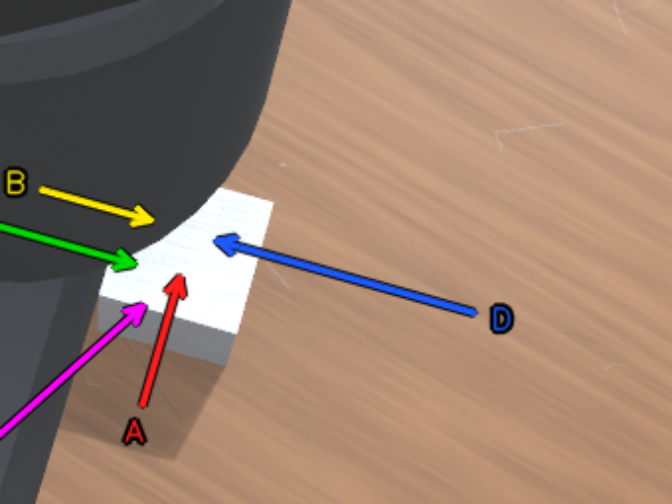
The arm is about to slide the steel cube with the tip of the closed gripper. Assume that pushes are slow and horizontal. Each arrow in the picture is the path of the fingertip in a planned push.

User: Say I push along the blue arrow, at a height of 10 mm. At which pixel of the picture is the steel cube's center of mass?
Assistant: (183, 268)

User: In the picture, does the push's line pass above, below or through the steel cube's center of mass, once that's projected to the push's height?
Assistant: Above it

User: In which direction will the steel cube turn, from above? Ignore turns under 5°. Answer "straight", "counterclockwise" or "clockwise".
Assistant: counterclockwise
